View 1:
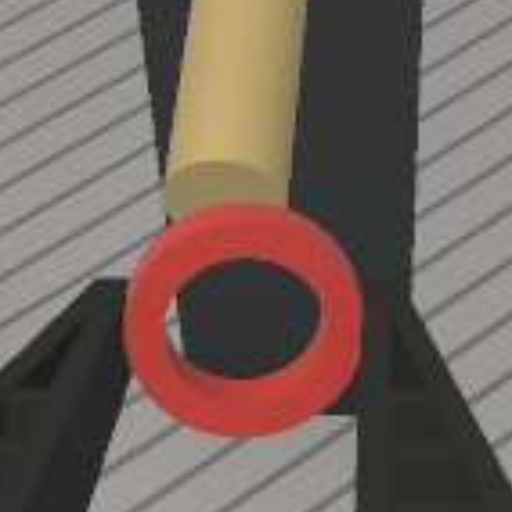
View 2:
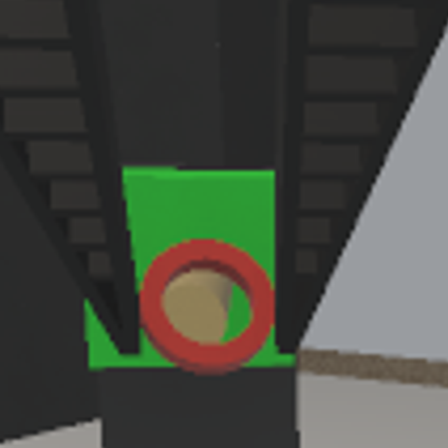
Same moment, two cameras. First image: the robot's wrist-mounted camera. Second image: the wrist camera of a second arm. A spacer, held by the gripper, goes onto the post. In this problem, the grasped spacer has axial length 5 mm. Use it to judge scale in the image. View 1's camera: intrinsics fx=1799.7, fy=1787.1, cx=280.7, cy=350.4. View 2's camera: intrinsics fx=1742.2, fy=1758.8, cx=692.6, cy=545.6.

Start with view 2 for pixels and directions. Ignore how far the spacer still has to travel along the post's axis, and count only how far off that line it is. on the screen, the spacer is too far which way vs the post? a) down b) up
b
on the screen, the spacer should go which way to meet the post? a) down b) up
a
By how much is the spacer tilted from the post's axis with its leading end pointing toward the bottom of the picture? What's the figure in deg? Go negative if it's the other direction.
27.0
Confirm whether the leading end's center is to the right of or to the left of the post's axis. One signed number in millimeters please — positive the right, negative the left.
3.2
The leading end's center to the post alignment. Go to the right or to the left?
left
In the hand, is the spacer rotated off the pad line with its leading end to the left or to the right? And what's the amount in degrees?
Can't tell exactly from this view: somewhere between 26.0° left and 5.0° right. A closer look or another angle would help.
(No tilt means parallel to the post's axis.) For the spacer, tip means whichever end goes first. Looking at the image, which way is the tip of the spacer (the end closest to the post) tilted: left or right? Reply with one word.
left
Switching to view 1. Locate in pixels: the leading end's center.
(242,309)
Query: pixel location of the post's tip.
(224,202)
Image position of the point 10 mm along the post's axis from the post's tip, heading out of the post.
(213,288)
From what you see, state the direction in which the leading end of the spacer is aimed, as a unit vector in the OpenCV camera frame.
[-0.06, -0.43, 0.90]
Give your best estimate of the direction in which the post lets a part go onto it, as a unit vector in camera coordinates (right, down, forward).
[0.08, -0.80, 0.60]
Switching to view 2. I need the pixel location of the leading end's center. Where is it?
(206,312)
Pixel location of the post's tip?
(189,320)
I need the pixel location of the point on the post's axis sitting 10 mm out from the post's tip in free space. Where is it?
(187,329)
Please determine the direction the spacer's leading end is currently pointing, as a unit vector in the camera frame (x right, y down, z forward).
[-0.35, 0.22, 0.91]
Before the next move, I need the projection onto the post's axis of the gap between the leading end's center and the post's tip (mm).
14.6 mm
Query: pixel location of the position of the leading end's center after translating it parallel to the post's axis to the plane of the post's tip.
(209,300)
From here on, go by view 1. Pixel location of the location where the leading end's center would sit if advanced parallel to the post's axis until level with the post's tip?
(257,180)
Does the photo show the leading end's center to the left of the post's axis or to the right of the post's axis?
right
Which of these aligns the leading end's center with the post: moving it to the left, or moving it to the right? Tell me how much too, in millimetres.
left, 2.7 mm
